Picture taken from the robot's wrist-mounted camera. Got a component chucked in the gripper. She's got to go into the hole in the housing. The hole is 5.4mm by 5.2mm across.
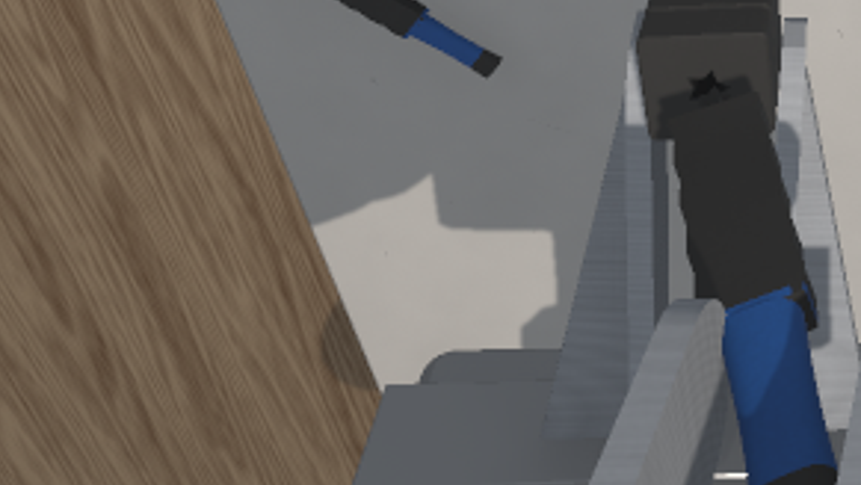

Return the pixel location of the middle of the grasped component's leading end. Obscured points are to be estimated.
(714,98)

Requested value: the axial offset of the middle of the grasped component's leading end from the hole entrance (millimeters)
3.1

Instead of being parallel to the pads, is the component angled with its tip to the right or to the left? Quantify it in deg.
20.4° left

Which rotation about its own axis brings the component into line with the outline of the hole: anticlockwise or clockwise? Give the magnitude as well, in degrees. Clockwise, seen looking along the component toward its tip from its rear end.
Hard to tell from this view: somewhere between 15.0° clockwise and 13.0° anticlockwise. I'd look again from closer, or from another side.

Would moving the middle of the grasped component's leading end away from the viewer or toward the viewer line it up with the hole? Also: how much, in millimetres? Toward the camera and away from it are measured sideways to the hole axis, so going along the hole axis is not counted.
0.6 mm away

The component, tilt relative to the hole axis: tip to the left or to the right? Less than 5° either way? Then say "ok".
left

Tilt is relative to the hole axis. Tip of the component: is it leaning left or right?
Left.

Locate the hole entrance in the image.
(707,88)

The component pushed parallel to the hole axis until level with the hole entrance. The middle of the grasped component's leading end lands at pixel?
(716,86)

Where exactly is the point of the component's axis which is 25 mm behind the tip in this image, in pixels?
(737,209)
